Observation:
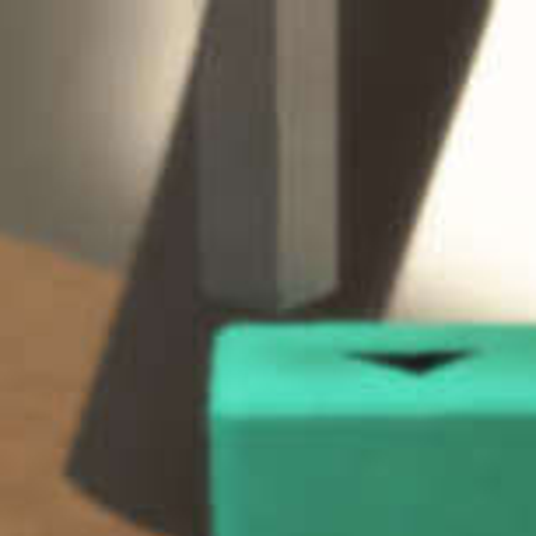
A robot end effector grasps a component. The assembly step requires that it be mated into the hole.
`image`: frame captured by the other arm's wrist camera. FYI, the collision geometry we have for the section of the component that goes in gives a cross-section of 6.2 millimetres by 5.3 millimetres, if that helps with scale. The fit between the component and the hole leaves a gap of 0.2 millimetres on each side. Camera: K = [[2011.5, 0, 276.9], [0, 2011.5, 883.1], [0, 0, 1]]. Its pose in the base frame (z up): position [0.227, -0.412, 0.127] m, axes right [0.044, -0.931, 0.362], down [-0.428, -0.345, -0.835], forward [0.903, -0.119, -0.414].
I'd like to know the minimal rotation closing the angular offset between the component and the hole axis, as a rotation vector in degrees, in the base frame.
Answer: [0, 1, 0]
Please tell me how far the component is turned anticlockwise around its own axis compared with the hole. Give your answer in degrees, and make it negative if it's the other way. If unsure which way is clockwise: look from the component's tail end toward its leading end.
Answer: 4
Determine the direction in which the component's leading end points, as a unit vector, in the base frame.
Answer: [0.02, -0.37, -0.93]
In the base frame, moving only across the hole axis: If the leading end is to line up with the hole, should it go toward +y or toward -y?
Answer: -y
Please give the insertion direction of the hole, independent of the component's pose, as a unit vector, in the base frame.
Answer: [0.00, -0.37, -0.93]
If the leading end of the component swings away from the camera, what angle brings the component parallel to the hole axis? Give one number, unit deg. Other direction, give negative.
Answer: -1
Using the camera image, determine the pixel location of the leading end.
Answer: (272, 300)
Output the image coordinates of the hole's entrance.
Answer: (412, 359)
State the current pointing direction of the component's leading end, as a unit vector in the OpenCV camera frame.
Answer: [0.01, 0.90, 0.44]
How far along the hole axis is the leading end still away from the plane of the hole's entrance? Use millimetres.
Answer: 2.6 mm
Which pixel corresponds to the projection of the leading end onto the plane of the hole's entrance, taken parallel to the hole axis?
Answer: (272, 359)
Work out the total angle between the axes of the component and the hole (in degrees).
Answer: 1°
